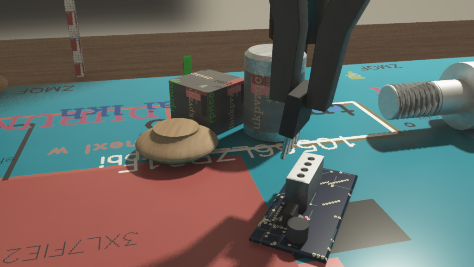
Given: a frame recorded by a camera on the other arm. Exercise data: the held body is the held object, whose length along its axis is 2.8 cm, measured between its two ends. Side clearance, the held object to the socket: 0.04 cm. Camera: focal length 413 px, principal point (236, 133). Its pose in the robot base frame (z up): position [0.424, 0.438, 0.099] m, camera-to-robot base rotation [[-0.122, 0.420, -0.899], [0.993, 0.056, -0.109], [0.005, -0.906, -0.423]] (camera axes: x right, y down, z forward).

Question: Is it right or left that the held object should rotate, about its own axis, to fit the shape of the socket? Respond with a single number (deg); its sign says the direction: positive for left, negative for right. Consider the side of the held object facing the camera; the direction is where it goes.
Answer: -2

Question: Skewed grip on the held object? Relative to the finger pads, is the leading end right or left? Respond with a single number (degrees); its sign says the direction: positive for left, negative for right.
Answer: 5

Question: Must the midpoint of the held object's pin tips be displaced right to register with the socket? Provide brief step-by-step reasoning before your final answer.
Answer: Leading end at (288, 150), socket at (306, 166)
Gap along the axis ≈ 3.5 mm
Pushed straight in, it lands at (288, 157)
Its miss has a component of 18.2 px left
Scale that way ≈ 2.43 px/mm
Offset = 18.2 / 2.43 = 7.5 mm
Final answer: yes

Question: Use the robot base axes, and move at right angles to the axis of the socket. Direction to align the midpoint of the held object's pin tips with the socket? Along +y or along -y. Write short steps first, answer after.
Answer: Move right ≈ 7.5 mm, along [0.04, 1.00, 0.00]
Move farther from the camera ≈ -6.3 mm, along [-1.00, 0.04, 0.00]
y: 7.5 × 1.0 + -6.3 × 0.04 = 7.2 mm
Final answer: +y

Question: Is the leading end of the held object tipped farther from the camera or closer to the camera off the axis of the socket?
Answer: farther

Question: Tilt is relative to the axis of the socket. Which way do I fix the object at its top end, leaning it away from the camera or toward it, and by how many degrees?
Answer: Away from the camera, 2°

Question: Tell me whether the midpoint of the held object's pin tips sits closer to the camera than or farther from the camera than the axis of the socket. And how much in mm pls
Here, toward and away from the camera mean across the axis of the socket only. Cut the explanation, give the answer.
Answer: farther, 6.3 mm

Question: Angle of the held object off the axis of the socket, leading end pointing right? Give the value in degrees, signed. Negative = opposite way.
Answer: -8

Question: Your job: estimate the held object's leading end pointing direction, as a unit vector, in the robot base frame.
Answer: [-0.05, -0.14, -0.99]

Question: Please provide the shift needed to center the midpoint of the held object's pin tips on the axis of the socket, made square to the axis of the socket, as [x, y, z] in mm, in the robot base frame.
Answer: [6.6, 7.2, 0.0]

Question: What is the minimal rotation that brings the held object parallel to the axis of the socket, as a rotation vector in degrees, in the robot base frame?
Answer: [8, -3, 0]

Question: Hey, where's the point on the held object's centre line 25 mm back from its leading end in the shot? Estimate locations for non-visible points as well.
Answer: (301, 96)

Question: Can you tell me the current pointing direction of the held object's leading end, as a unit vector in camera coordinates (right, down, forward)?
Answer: [-0.14, 0.87, 0.48]

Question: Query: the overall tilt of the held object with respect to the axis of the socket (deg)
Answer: 9°
